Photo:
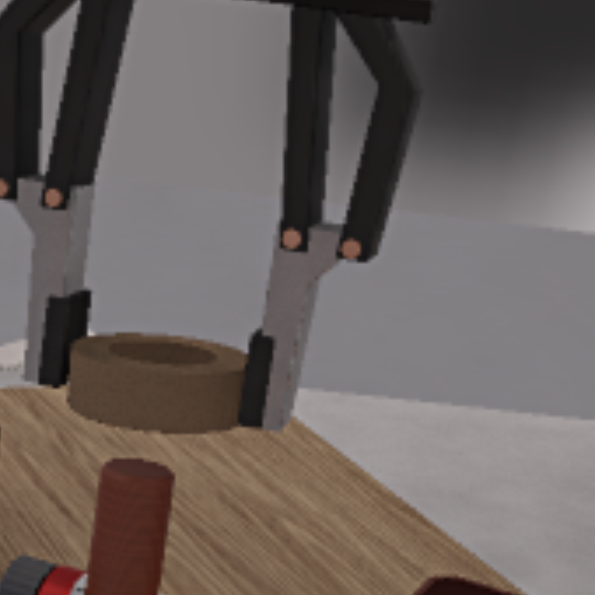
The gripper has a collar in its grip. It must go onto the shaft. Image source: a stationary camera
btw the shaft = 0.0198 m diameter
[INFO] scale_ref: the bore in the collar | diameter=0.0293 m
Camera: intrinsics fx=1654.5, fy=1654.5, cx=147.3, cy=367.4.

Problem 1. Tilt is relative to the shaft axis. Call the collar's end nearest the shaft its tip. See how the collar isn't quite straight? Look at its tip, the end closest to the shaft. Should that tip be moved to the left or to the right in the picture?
Left
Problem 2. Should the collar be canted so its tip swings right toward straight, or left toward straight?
Left
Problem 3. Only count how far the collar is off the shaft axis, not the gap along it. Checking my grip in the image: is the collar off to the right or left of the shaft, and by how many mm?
Right, 2.9 mm
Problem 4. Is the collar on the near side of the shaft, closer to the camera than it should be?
No
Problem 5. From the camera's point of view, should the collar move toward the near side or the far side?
Toward the near side.
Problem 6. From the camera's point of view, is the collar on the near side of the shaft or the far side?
The far side.
